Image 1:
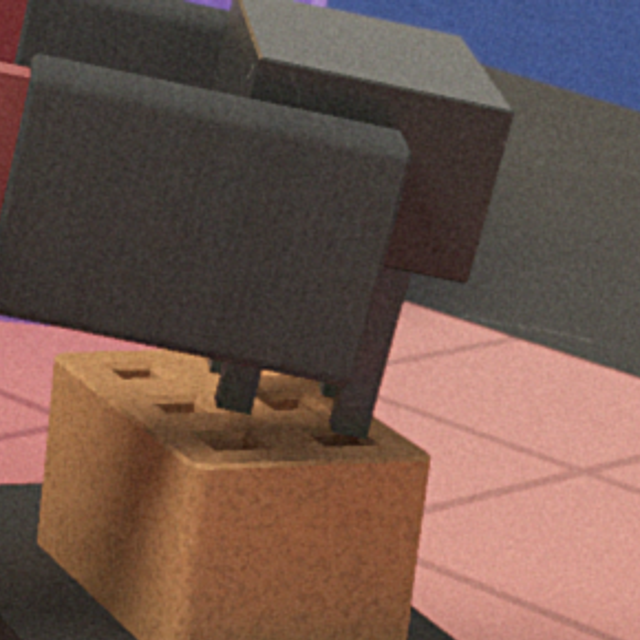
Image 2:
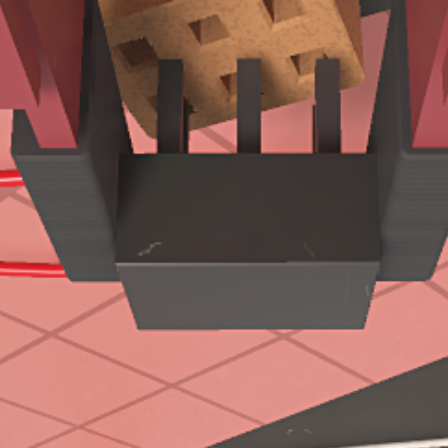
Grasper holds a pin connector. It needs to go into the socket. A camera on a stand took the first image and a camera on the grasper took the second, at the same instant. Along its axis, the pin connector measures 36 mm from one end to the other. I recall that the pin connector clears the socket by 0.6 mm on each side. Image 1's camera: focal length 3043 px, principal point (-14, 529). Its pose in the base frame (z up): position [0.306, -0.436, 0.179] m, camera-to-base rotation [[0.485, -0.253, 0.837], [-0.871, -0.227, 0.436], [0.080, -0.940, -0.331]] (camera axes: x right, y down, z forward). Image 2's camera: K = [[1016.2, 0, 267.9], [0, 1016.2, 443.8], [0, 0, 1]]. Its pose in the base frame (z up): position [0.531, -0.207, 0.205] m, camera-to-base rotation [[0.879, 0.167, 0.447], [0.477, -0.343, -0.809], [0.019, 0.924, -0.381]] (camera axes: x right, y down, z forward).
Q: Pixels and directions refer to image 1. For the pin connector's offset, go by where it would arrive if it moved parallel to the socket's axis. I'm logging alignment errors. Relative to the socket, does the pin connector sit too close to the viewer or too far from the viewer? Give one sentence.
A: It sits too far from the viewer.
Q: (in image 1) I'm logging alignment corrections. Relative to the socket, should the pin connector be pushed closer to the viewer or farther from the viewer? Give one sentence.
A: It should be pushed closer to the viewer.
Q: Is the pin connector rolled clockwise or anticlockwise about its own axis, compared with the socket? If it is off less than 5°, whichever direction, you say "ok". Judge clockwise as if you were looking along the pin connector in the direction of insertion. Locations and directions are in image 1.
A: clockwise
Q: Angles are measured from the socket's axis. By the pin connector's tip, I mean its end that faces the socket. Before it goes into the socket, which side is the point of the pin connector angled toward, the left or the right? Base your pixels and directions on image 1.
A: It's angled toward the left.
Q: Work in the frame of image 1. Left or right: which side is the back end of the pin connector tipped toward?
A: Right
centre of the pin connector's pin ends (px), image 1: (280, 382)
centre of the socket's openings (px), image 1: (236, 402)
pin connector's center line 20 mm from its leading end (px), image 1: (327, 200)
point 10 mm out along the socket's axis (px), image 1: (246, 309)
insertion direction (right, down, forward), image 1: [-0.08, 0.94, 0.33]
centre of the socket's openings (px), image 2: (224, 60)
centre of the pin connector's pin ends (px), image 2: (249, 89)
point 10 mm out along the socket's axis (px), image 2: (224, 112)
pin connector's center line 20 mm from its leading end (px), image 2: (249, 202)
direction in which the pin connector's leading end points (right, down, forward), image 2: [0.00, -0.97, 0.26]
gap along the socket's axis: 1.4 mm
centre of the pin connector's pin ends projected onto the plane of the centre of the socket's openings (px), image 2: (249, 82)
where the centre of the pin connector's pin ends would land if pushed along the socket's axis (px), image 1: (279, 395)
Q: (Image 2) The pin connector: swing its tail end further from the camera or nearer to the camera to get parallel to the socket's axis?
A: nearer
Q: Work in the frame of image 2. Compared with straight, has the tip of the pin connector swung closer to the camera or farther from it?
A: closer
